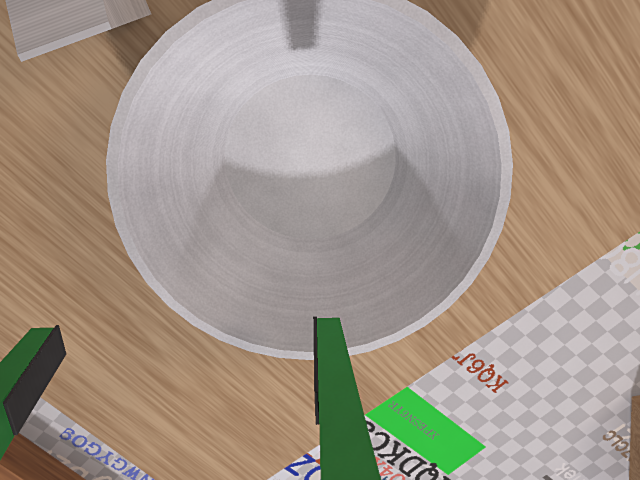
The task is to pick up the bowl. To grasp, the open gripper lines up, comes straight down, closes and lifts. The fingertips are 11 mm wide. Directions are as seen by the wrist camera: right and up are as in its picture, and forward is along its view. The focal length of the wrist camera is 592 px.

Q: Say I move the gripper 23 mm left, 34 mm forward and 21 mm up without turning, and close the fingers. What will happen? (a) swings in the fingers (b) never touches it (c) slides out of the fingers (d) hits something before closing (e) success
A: a
